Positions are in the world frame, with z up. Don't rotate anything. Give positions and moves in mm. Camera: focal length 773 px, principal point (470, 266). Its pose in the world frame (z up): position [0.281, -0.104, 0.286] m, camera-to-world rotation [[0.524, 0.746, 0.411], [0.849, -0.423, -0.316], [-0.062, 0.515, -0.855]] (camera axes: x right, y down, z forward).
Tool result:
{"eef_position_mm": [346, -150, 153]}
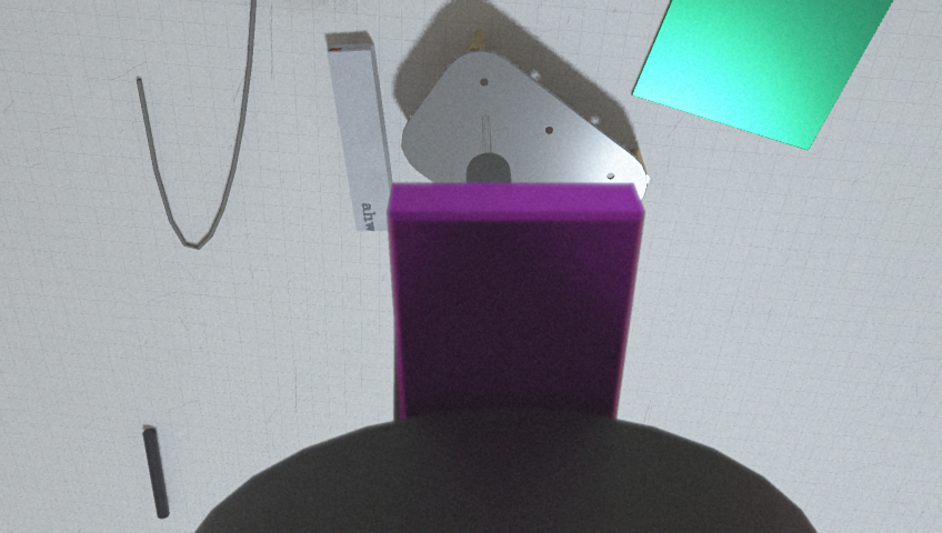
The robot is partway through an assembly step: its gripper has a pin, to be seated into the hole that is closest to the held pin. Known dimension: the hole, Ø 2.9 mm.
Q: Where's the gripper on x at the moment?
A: 346
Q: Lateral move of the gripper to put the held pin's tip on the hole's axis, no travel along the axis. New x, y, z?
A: [349, -155, 153]
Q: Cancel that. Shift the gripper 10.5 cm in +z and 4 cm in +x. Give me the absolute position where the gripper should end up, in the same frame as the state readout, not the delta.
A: [386, -150, 258]
